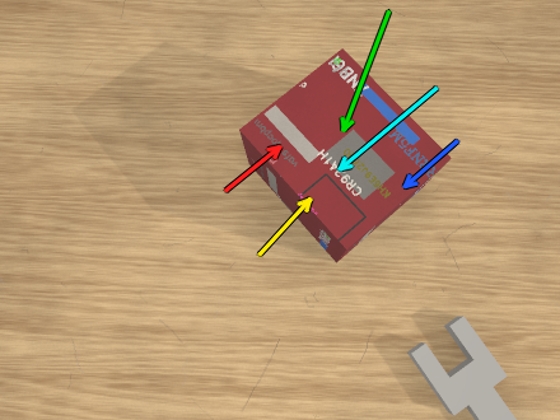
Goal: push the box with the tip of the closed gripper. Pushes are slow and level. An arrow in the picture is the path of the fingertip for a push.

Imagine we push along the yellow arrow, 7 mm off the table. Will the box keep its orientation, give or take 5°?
Yes
